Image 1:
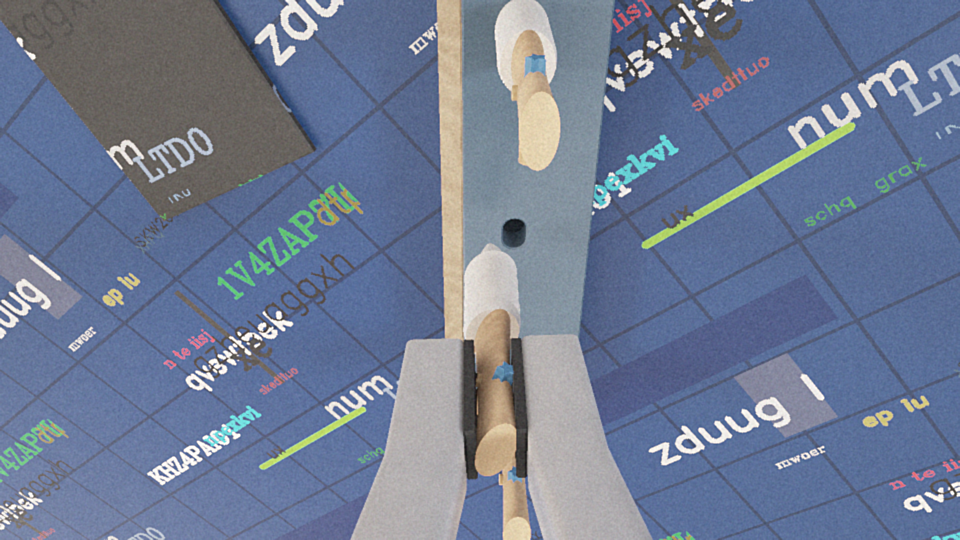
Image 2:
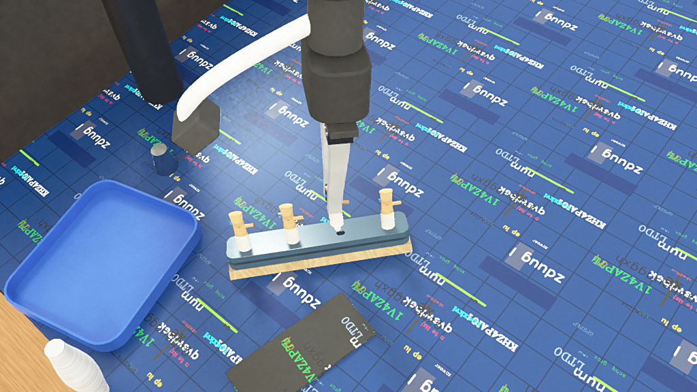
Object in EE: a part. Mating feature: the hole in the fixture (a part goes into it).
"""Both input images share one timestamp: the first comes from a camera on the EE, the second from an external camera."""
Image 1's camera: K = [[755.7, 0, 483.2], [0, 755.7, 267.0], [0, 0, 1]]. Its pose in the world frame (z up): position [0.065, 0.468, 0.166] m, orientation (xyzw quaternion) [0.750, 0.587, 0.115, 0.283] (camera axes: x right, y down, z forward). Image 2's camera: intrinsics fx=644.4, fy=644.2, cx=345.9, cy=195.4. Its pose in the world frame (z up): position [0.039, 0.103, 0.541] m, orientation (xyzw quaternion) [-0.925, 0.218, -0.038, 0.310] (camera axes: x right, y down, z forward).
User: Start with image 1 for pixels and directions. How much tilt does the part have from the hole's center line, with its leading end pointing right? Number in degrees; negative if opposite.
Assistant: 0
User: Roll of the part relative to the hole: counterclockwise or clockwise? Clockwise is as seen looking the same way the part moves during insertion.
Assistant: Clockwise
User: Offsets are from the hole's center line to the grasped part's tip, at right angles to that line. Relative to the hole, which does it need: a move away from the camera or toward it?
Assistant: away
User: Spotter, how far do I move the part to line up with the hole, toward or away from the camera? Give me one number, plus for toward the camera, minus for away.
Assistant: -2.7 mm
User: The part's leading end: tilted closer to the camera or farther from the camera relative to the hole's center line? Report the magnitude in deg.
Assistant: 0°
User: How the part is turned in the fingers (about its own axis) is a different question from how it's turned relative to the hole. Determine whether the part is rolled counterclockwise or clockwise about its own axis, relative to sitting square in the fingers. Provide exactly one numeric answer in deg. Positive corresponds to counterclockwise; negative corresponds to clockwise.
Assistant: -19
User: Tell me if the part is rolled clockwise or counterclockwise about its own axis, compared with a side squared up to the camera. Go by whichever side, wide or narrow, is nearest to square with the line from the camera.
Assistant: Clockwise
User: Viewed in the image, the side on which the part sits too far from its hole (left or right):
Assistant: Left
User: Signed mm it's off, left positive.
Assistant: 5.7 mm
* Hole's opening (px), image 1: (514, 234)
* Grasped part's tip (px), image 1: (489, 248)
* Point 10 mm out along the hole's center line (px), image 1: (516, 258)
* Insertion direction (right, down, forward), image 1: [-0.01, -0.57, 0.82]
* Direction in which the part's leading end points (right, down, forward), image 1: [-0.01, -0.57, 0.82]
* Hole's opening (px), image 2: (340, 232)
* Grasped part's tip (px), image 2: (337, 230)
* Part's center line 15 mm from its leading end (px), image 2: (336, 219)
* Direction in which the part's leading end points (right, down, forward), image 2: [0.09, 0.72, 0.69]
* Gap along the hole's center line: 9.8 mm
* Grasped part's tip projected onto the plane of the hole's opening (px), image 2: (338, 237)
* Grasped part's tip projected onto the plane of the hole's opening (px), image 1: (488, 225)
